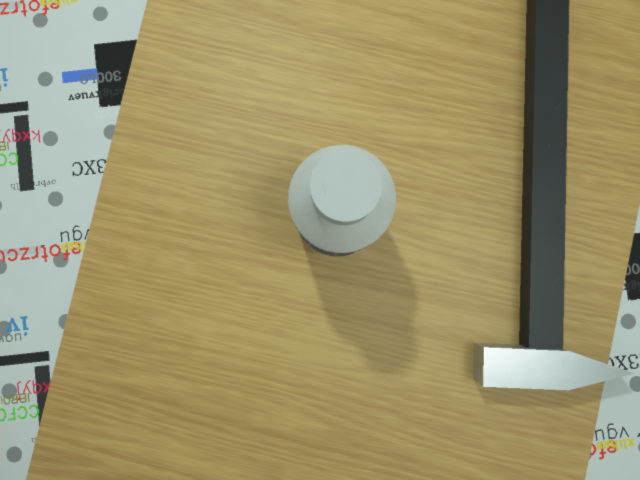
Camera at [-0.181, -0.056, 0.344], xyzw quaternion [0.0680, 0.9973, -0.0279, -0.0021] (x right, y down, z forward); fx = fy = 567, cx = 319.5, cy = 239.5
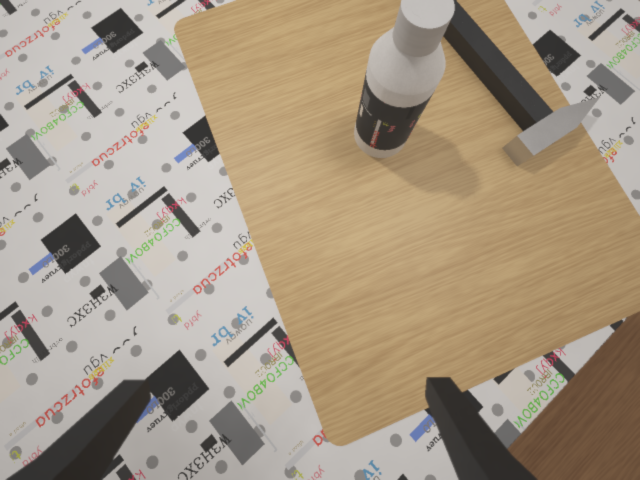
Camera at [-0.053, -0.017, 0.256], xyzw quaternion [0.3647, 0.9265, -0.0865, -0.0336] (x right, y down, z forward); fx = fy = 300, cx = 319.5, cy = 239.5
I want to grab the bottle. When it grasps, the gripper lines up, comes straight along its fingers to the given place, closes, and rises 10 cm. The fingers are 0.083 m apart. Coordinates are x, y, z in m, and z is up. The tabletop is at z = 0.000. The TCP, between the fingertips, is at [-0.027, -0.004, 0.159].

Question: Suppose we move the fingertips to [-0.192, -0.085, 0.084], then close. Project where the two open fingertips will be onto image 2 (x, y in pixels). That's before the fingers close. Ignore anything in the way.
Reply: [341, 72] and [469, 71]

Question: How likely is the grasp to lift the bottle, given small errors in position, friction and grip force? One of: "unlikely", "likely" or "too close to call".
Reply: likely

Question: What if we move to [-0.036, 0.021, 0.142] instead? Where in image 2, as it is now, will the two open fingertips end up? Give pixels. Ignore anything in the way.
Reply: [240, 411] and [477, 409]

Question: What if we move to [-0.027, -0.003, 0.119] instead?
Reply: [204, 362] and [395, 361]
